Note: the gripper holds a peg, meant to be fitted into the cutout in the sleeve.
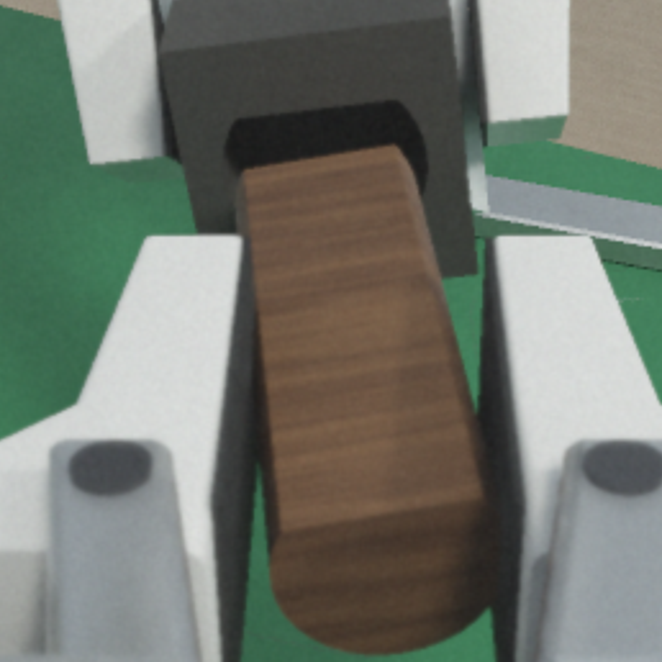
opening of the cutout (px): (325, 168)
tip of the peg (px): (326, 203)
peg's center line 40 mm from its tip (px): (381, 514)
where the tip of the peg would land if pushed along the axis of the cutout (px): (327, 185)
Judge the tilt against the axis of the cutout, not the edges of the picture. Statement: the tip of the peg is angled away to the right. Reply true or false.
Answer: false
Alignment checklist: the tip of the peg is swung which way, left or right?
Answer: left
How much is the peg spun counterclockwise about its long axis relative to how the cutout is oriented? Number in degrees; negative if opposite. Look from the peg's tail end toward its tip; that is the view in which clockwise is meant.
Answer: 0
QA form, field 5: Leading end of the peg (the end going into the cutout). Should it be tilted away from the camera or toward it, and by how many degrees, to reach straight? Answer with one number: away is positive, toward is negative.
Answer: 2°
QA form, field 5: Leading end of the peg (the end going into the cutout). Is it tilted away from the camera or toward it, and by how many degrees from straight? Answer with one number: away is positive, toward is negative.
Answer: -2°
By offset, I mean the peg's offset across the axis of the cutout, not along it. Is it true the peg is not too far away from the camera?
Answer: No
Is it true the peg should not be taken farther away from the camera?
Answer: Yes
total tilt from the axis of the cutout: 6°
